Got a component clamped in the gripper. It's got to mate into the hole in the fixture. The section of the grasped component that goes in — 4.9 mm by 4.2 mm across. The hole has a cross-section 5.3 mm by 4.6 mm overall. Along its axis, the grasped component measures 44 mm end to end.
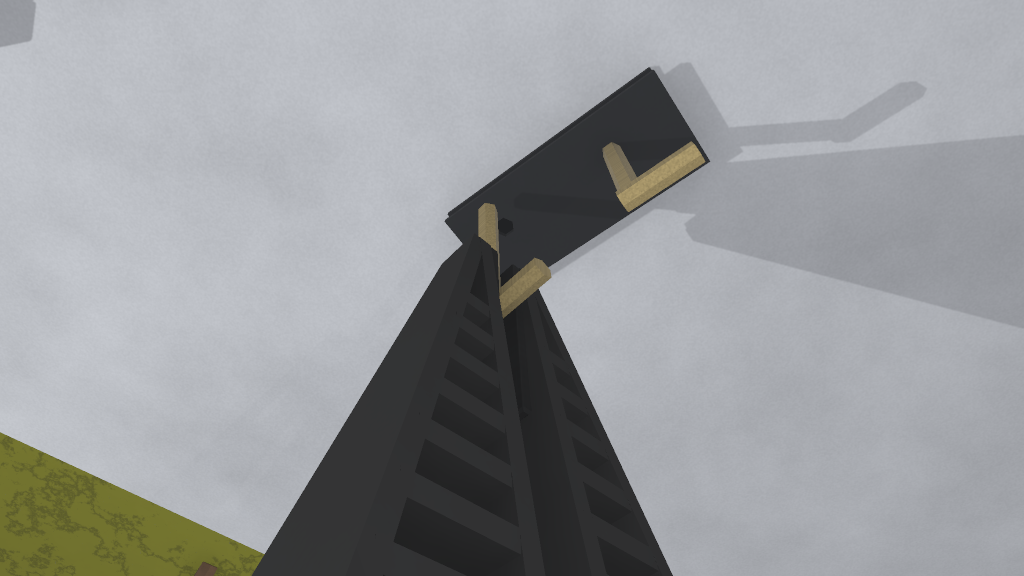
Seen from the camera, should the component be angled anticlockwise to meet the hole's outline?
No
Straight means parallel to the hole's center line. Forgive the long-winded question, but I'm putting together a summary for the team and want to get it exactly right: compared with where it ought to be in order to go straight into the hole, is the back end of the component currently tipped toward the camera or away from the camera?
Away
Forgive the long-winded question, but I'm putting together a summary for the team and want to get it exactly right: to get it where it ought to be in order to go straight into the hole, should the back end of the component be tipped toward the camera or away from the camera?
Toward
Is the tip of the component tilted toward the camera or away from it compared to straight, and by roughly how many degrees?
Toward the camera, 9.4°
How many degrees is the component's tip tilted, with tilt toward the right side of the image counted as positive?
-6.0°
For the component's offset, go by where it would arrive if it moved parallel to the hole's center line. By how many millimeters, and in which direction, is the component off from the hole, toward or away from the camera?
6.0 mm toward the camera
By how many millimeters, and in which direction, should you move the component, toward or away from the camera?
6.0 mm away from the camera
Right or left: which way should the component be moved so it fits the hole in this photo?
right
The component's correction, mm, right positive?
4.9 mm
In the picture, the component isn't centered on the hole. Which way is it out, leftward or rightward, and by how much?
Leftward, 4.9 mm
